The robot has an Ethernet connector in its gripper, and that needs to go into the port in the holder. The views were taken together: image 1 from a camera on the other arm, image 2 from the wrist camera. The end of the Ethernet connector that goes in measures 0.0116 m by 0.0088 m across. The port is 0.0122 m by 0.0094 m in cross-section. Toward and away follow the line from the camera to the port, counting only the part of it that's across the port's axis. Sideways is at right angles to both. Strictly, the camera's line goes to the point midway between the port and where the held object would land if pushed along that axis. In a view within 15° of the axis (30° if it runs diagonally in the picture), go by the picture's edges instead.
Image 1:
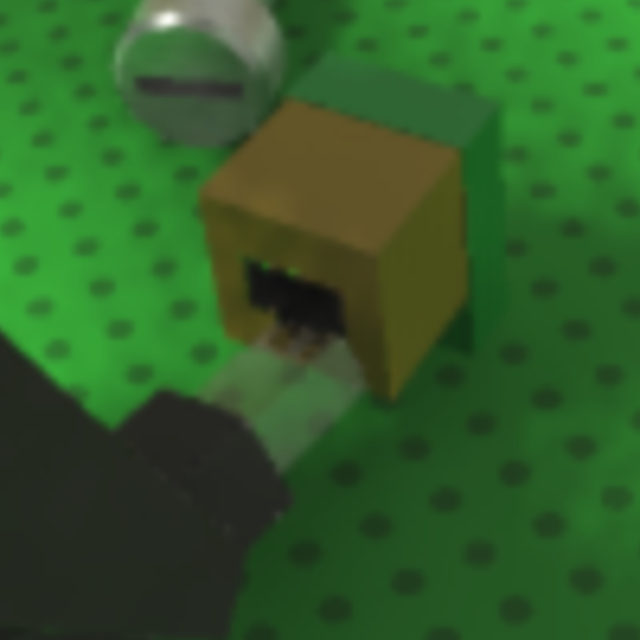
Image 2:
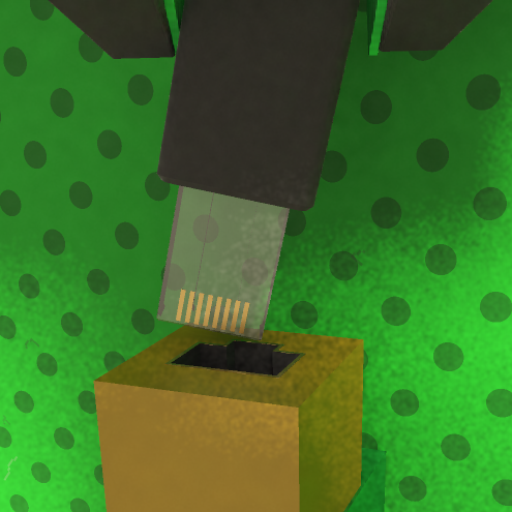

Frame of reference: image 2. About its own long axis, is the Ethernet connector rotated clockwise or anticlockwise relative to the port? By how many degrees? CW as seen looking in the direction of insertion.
anticlockwise, 21.4 degrees
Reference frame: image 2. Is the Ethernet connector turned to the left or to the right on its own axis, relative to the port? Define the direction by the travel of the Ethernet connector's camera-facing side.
right
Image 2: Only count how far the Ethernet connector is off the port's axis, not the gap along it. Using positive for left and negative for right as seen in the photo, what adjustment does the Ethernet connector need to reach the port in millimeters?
-2.6 mm
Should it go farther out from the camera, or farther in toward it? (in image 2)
Farther in toward the camera, 5.2 mm.
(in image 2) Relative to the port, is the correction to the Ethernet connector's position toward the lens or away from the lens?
Toward the lens
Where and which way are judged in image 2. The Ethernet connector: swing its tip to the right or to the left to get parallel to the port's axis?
right
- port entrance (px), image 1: (295, 298)
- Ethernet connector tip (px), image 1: (322, 350)
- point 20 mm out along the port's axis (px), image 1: (193, 421)
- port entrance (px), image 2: (236, 359)
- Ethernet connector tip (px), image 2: (210, 323)
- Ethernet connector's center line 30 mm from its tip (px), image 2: (265, 40)
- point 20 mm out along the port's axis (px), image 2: (229, 169)
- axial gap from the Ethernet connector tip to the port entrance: 2.6 mm
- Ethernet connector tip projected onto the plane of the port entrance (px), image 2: (211, 345)
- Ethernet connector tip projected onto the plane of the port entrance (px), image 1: (334, 335)
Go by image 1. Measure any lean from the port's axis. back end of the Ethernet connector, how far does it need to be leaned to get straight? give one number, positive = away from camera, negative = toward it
-11.1°
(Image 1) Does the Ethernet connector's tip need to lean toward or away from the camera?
It needs to lean away from the camera.
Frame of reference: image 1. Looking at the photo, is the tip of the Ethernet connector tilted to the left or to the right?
To the right.
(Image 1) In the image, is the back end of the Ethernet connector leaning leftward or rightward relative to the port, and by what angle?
Leftward, 6.9°
